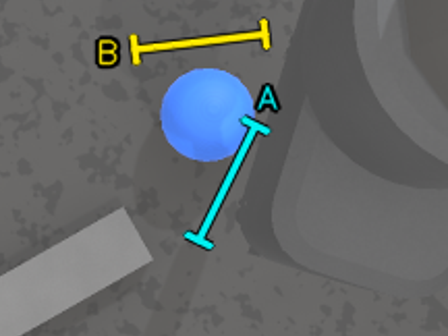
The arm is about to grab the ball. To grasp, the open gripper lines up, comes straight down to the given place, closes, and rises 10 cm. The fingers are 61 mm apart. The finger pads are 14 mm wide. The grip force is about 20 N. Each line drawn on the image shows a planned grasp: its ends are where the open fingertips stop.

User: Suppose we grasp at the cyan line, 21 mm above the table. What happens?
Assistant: A finger hits the ball on the way in.
